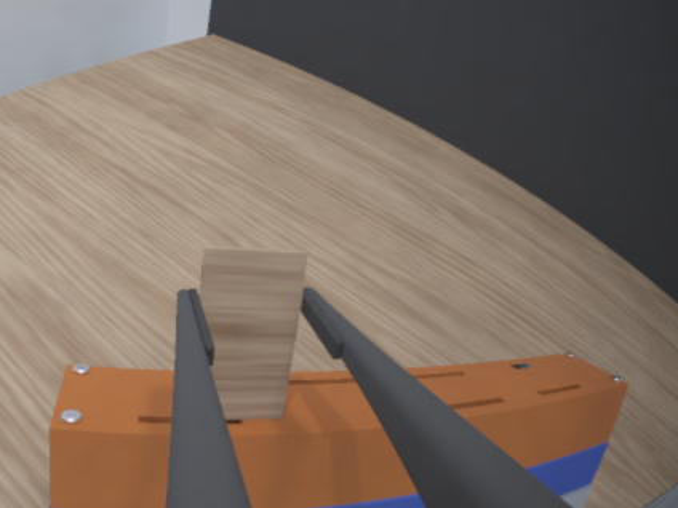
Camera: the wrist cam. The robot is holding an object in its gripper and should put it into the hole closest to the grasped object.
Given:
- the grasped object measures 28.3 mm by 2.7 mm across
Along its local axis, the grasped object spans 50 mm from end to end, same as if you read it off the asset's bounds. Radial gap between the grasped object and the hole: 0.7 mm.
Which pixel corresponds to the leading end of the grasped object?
(234, 417)
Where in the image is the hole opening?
(190, 419)
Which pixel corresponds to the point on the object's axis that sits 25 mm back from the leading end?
(246, 339)
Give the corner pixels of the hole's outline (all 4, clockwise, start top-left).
(138, 414), (239, 416), (242, 423), (139, 421)
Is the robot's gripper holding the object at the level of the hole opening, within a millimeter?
yes
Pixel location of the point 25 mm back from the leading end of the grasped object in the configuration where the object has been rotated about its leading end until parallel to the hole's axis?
(246, 339)
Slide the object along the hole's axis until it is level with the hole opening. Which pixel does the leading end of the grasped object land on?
(234, 418)
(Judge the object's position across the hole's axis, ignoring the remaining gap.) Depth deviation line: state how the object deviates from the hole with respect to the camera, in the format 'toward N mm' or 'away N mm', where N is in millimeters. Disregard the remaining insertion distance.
away 3.9 mm
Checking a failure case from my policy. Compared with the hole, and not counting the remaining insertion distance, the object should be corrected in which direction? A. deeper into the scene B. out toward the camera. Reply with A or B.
B
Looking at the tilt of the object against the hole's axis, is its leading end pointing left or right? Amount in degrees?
0 degrees
